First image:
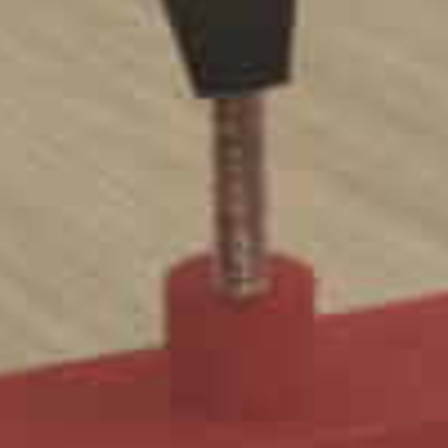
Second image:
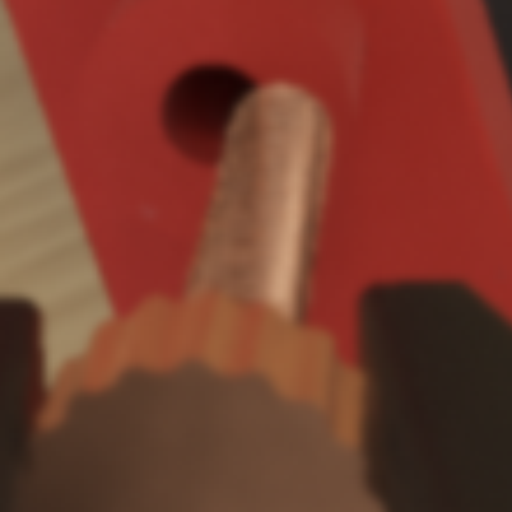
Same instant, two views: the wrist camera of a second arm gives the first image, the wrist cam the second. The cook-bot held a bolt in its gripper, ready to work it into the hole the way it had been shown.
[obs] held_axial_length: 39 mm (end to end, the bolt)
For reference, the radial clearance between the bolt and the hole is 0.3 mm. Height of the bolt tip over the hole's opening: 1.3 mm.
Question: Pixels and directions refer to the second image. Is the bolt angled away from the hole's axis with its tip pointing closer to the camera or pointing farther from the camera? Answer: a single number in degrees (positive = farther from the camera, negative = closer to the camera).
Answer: -1
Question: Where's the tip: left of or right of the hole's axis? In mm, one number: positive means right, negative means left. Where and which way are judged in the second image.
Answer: 4.1
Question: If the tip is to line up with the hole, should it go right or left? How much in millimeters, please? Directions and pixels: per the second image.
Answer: 4.1 mm left
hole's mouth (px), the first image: (240, 279)
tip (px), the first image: (240, 284)
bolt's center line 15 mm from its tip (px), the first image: (238, 153)
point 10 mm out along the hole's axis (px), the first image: (239, 193)
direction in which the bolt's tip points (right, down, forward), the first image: [0.01, 0.89, 0.46]
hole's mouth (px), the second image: (215, 115)
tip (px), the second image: (282, 130)
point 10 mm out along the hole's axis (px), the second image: (191, 183)
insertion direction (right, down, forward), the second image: [0.11, -0.19, 0.98]
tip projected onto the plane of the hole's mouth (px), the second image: (284, 122)
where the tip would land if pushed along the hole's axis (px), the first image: (240, 295)
